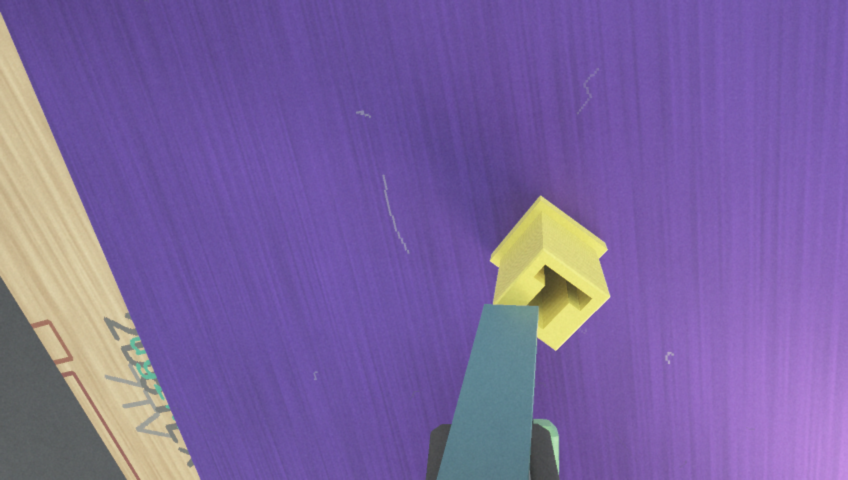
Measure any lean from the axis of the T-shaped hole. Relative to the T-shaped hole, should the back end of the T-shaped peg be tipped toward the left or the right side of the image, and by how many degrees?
Toward the right side, 2 degrees
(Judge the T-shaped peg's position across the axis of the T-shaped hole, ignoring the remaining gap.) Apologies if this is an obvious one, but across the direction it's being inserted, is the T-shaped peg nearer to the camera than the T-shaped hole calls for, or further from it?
further
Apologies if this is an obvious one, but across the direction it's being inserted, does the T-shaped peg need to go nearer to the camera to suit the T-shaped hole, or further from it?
nearer
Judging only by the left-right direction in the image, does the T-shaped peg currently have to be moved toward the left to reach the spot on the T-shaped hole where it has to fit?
No
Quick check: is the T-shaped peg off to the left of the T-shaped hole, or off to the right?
It's off to the left.
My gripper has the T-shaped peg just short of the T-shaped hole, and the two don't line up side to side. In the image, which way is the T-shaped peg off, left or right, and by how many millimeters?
Left, 8 mm
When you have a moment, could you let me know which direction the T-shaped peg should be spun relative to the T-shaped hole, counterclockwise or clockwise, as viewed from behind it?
Clockwise
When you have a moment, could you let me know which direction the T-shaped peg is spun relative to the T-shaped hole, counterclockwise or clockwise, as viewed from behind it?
Counterclockwise
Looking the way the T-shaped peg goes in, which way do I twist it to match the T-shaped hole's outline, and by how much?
Clockwise, 39°
